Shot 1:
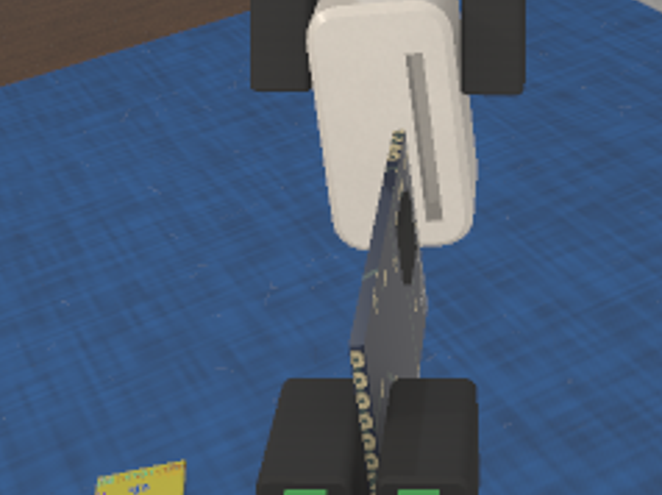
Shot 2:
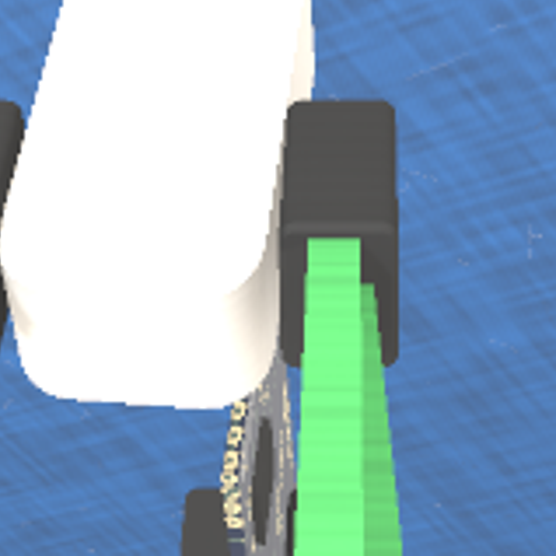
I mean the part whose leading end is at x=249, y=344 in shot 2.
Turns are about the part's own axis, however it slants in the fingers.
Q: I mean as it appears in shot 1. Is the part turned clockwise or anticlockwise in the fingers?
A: anticlockwise
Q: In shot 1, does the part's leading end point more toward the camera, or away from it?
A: away
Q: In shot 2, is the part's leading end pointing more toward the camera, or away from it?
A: toward
